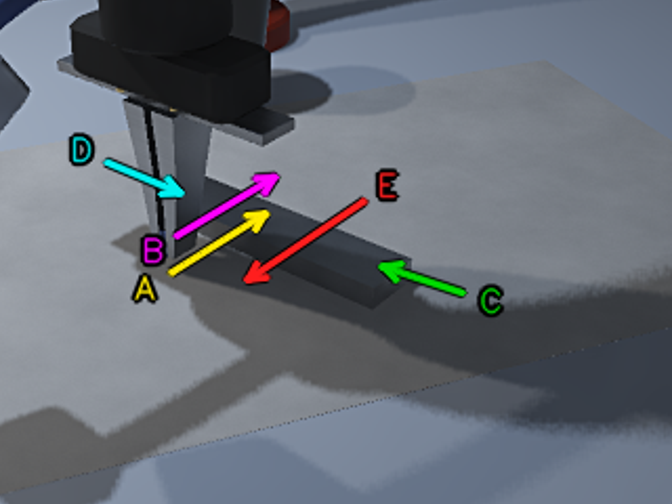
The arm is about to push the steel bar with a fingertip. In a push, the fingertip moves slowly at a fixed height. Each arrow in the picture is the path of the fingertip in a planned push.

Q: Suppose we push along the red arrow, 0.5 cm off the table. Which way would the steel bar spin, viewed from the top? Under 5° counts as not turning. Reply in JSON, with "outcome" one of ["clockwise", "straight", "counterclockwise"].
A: {"outcome": "clockwise"}

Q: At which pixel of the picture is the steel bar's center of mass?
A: [274, 234]

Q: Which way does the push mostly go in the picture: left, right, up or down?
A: left
